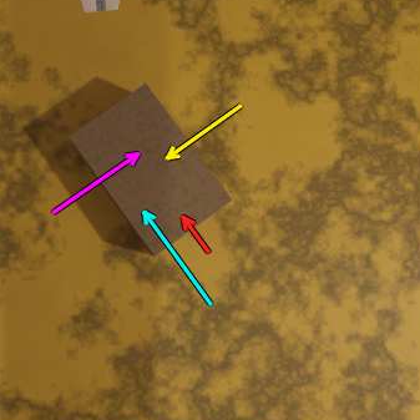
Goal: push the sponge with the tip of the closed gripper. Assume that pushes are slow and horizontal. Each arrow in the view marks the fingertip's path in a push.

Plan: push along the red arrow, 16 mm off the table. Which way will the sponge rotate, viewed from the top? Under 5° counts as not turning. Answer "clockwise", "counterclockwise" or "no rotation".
no rotation
